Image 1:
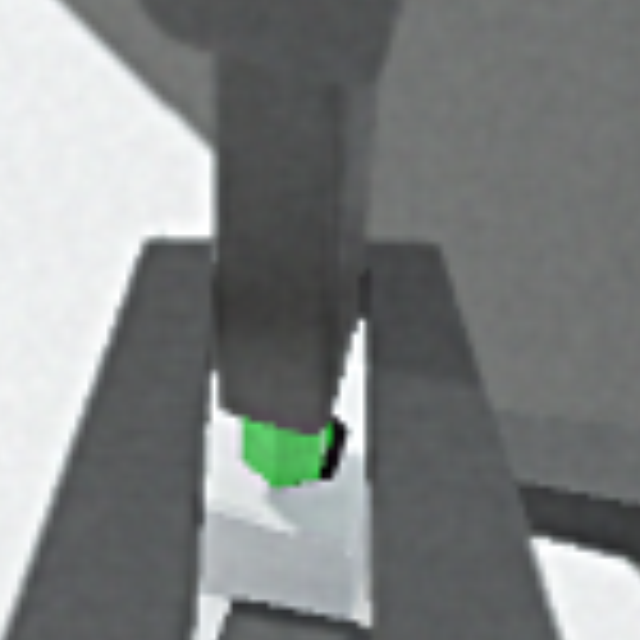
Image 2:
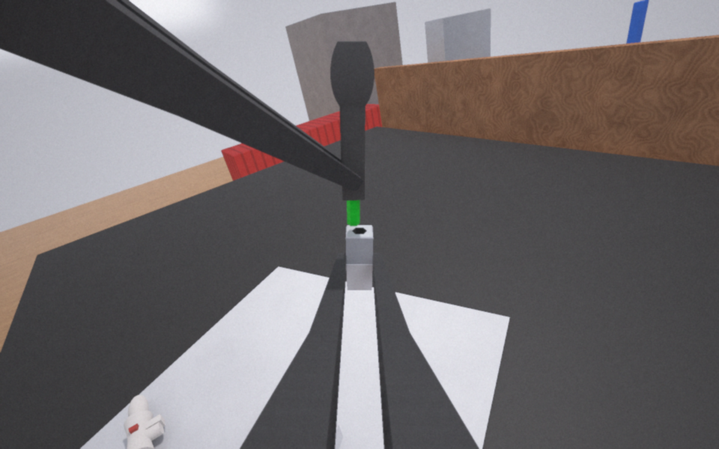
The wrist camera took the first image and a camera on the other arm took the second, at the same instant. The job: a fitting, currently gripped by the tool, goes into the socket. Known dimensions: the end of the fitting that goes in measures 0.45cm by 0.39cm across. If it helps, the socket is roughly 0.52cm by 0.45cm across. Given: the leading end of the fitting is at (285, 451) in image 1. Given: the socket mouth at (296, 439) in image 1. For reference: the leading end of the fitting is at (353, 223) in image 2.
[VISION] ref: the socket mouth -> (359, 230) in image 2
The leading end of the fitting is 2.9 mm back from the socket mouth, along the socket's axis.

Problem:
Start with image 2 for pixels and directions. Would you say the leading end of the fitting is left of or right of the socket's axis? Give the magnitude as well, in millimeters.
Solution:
2.1 mm left

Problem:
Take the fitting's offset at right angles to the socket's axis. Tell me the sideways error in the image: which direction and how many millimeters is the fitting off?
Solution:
Left, 2.1 mm

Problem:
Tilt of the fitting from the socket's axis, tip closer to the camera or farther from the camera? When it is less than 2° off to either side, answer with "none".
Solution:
none

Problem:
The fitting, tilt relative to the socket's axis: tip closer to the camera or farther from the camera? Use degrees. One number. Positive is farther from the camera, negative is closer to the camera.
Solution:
0

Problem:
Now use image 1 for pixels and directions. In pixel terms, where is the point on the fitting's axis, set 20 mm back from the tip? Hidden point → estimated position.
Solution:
(292, 251)

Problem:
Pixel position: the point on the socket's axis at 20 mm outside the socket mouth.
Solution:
(305, 244)

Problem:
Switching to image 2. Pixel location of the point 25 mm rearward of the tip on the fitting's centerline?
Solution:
(352, 154)

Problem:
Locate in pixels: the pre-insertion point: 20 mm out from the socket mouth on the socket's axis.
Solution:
(359, 178)

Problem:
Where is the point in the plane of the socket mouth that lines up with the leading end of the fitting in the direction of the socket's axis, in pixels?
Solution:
(353, 230)

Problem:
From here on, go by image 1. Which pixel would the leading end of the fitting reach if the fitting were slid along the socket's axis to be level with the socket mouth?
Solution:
(284, 476)
